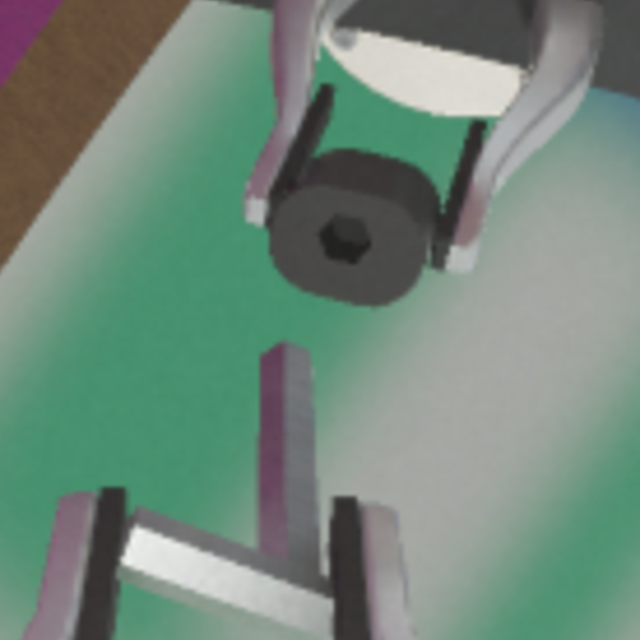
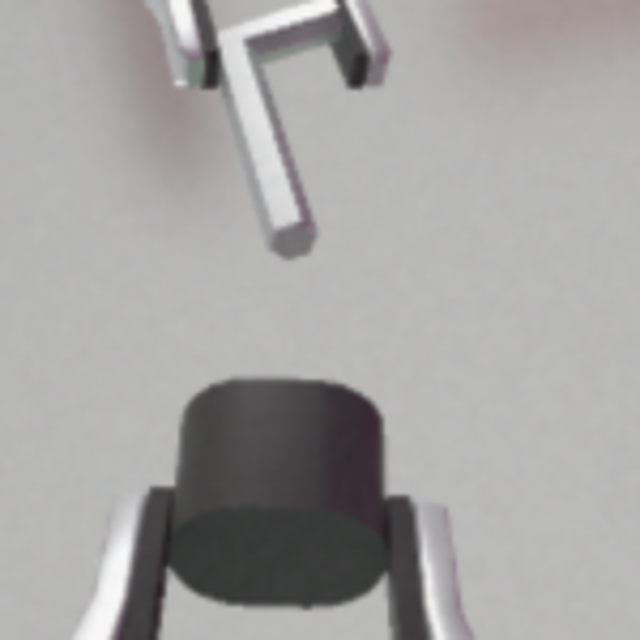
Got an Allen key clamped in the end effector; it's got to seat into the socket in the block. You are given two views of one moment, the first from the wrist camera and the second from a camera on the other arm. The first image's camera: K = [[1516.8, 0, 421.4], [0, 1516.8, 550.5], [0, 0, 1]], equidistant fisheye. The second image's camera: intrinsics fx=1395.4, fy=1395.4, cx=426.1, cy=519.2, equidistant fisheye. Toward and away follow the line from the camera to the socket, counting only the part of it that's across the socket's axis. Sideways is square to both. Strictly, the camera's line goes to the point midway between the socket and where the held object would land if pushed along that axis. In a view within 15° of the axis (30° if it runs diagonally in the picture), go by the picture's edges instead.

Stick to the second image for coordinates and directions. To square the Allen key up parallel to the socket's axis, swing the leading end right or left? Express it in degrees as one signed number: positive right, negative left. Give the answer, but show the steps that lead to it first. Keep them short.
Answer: Leading end at (293, 243)
30 mm back along its center line: (248, 101)
If it were straight, that would be at (300, 96)
The difference has a component of 51.7 px left
At about 7.63 px/mm, that's 51.7 / 7.63 = 6.8 mm
Its tail end leans asin(6.8 / 30) = 13° that way, so its leading end points right
Answer: -13
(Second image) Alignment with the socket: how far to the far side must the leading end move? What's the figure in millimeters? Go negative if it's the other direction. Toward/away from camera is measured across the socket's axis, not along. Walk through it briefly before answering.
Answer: The second image: leading end at (293, 243), socket at (285, 423)
The first image: leading end at (286, 364), socket at (345, 239)
Let g be the gap along the axis, d the offset away from the second image's camera, and s the offset to the right in the second image
s ≈ 0.0 mm
In the second image it looks 20.9 mm out along the axis: 0.74 g - 0.67 d = 20.9
In the first image it looks 14.7 mm out along the axis: 0.38 g + 0.89 d + 0.26 s = 14.7
Solving: g = 31.2 mm, d = 3.2 mm
Answer: -3.2
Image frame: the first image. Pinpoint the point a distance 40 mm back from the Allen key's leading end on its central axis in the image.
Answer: (290, 583)
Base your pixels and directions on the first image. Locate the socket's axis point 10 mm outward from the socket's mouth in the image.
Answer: (329, 267)
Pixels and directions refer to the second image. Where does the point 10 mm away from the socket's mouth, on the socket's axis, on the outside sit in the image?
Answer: (288, 351)
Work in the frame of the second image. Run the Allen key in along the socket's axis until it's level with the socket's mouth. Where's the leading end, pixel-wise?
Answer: (284, 446)
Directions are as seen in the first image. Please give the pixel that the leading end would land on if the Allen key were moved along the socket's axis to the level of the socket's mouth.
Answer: (339, 263)
